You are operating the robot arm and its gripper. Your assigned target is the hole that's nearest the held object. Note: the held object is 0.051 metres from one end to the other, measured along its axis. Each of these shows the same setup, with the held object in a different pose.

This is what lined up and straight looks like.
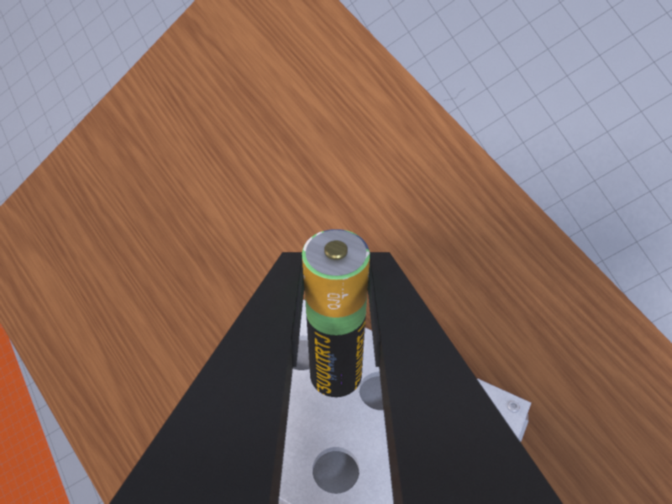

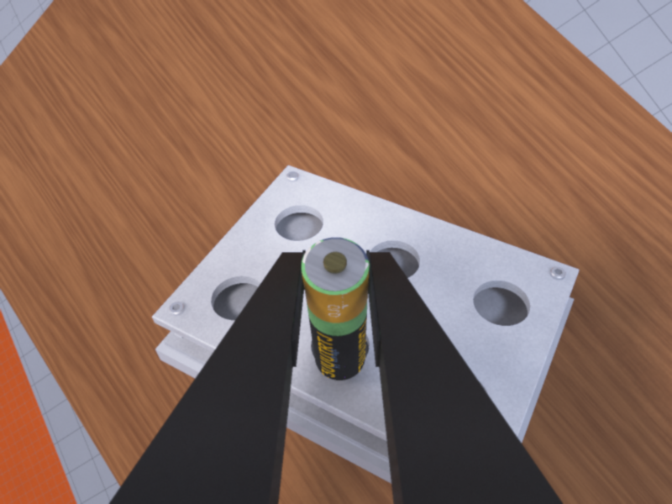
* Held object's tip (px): (340, 356)
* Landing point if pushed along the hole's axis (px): (340, 358)
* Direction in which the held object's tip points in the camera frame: [0.03, 0.54, 0.84]
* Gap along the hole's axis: 1.0 mm

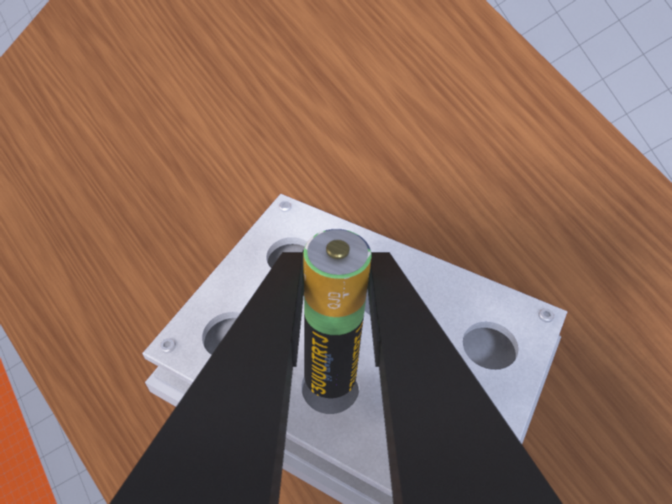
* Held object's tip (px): (330, 375)
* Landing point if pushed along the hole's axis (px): (330, 394)
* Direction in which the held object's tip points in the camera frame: [-0.04, 0.68, 0.73]
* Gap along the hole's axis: 11.4 mm

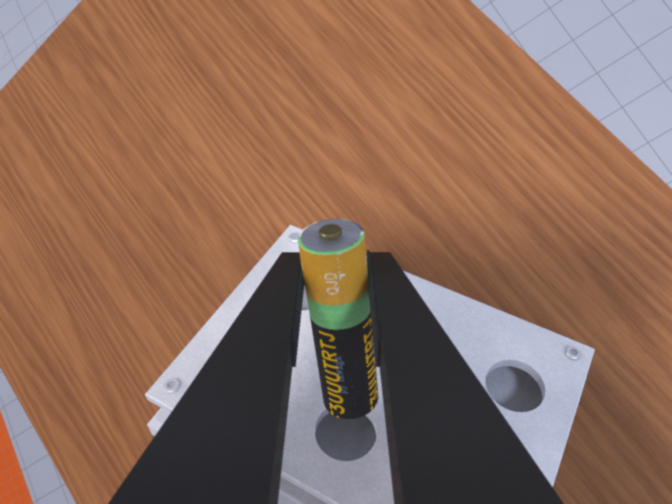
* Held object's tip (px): (350, 398)
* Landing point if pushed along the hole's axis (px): (350, 420)
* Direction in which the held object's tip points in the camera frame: [0.10, 0.83, 0.54]
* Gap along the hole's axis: 12.6 mm

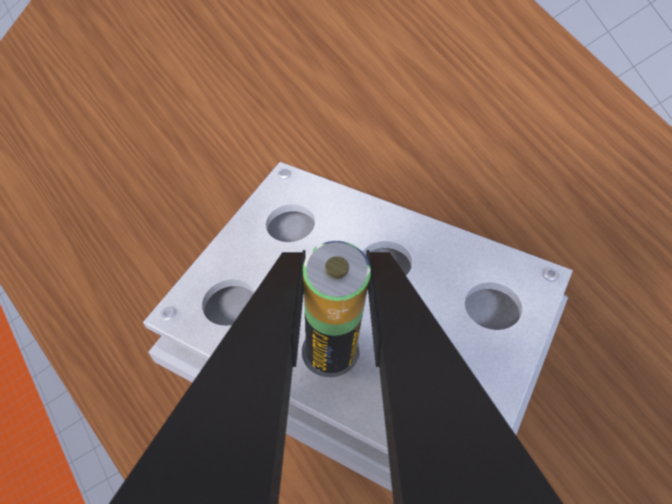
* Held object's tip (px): (330, 349)
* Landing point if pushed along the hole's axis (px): (331, 352)
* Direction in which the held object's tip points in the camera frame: [-0.03, 0.48, 0.88]
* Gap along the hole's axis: 1.9 mm

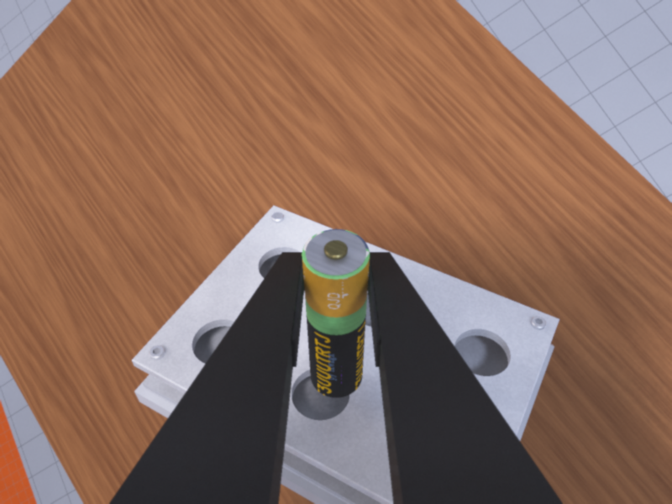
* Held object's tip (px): (336, 374)
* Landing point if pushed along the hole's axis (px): (336, 394)
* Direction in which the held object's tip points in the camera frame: [0.00, 0.67, 0.74]
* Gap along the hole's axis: 10.7 mm

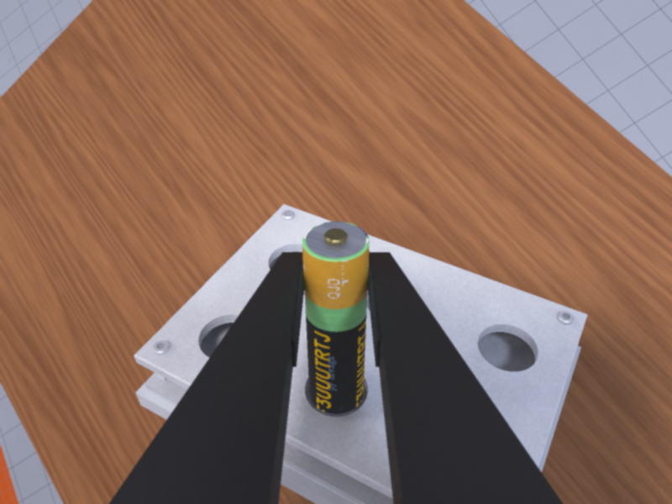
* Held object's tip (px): (336, 392)
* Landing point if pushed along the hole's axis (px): (336, 395)
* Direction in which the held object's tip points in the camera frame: [0.00, 0.79, 0.61]
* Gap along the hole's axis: 1.4 mm

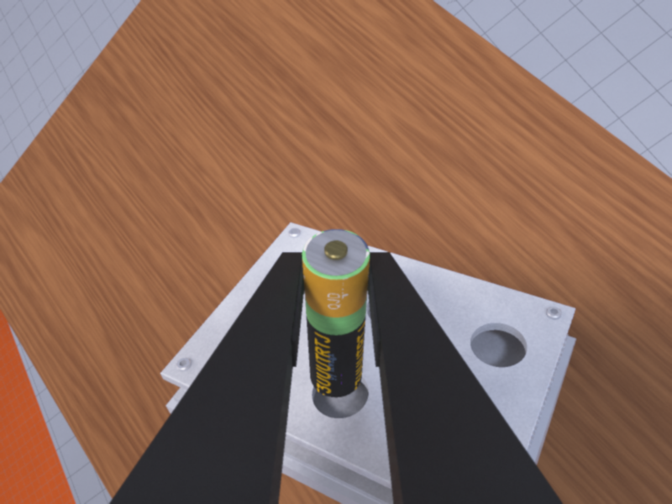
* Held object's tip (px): (336, 374)
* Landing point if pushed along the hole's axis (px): (341, 403)
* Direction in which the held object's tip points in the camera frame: [0.00, 0.67, 0.74]
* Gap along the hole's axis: 14.5 mm
